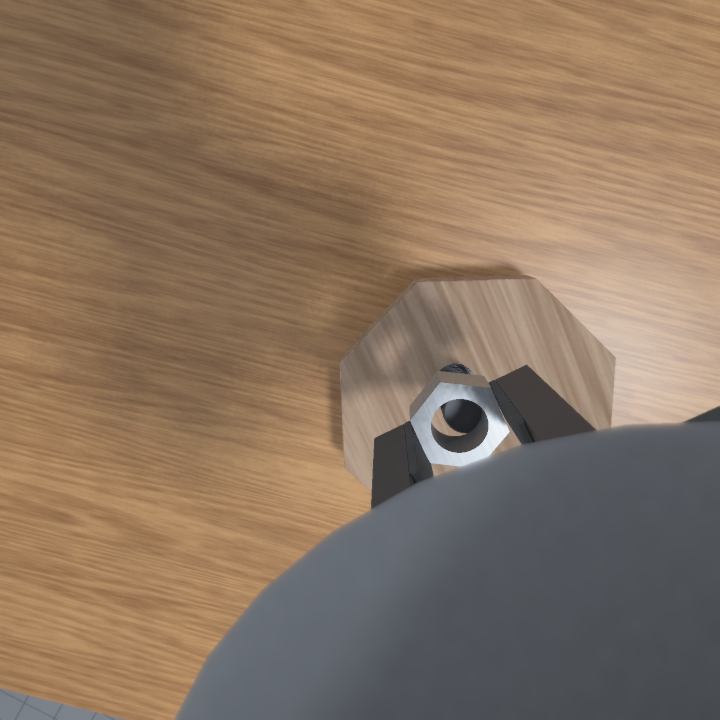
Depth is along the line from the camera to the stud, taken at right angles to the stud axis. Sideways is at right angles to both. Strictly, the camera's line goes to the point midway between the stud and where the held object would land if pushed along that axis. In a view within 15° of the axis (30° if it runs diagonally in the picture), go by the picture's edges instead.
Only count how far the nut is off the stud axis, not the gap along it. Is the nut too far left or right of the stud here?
left
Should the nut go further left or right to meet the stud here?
right
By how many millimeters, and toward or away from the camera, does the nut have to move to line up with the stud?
2.1 mm away from the camera.
